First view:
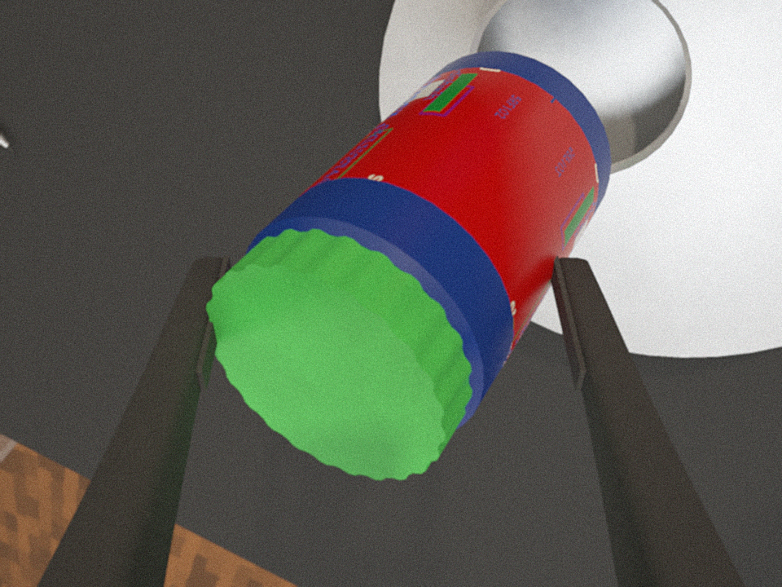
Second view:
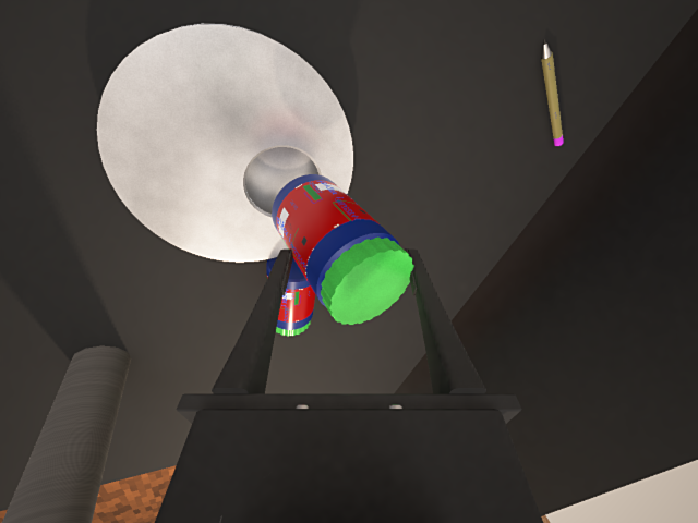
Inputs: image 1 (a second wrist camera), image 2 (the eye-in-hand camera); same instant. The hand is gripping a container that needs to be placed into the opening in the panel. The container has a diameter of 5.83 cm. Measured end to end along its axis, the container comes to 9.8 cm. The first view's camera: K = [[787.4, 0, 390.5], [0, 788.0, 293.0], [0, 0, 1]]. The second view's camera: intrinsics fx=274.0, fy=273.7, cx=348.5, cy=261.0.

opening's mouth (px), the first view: (574, 83)
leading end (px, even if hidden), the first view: (509, 150)
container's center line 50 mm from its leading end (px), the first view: (428, 248)
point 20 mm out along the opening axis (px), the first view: (562, 113)
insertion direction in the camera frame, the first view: [0.33, -0.63, 0.70]
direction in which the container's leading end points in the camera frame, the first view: [0.48, -0.58, 0.65]
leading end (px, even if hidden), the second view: (307, 208)
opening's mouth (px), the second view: (284, 185)
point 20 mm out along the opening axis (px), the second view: (288, 195)
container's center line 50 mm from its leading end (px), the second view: (335, 243)
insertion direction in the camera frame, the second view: [-0.33, -0.63, 0.70]
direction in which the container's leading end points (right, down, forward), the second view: [-0.48, -0.59, 0.64]
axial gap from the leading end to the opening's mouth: 45.8 mm
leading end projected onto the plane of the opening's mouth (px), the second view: (296, 183)
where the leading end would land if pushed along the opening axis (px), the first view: (542, 77)
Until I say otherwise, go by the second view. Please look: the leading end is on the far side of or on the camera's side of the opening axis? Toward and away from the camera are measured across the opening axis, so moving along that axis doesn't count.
far side
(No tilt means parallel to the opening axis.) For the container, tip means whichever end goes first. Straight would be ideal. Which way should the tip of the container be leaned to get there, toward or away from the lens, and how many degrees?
Away from the lens, 2.5°
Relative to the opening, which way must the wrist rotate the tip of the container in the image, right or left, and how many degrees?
Right, 9.2 degrees
